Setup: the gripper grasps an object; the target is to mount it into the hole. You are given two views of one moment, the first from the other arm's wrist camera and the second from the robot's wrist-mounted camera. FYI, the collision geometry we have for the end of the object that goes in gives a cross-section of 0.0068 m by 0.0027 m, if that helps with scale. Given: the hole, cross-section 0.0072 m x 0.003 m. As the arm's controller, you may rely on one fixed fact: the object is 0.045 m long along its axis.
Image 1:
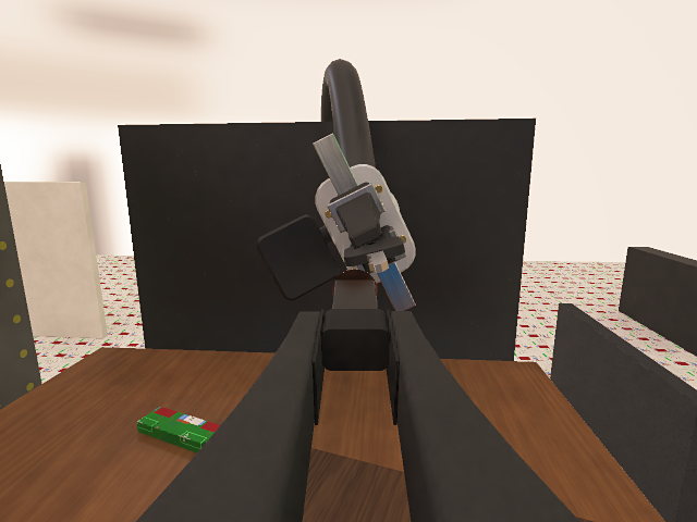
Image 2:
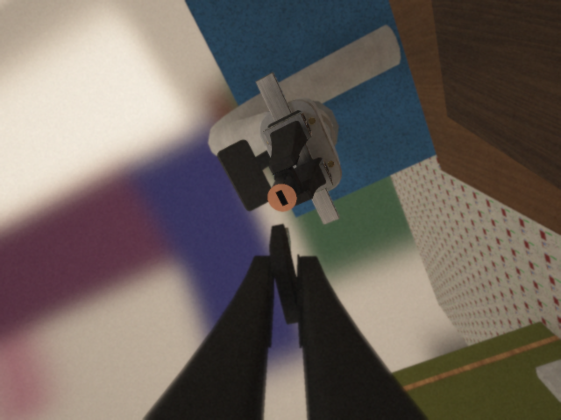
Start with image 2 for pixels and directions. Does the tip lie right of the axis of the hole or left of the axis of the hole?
right
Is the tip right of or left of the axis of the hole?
right
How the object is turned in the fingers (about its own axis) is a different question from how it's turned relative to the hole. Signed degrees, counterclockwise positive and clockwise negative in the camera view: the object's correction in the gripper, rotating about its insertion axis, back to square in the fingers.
-13°
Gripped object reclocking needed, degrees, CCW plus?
-13°
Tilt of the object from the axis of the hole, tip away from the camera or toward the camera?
away
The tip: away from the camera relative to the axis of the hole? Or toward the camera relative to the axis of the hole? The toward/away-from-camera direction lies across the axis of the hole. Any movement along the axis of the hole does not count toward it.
away
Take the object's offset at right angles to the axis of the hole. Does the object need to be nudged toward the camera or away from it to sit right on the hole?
Toward it
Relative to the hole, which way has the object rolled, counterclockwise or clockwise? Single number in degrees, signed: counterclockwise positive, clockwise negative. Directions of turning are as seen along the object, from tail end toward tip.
-14
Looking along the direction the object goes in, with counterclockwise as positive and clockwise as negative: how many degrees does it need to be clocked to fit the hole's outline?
14°
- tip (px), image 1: (378, 268)
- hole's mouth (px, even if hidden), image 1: (354, 290)
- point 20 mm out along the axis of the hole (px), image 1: (354, 267)
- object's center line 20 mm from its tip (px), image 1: (375, 256)
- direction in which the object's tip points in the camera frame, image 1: [-0.01, 0.20, -0.98]
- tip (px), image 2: (285, 230)
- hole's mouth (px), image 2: (282, 198)
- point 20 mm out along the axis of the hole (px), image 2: (275, 214)
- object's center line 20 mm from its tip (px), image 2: (285, 252)
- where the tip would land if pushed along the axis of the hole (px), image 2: (289, 213)
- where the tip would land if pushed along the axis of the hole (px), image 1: (382, 291)
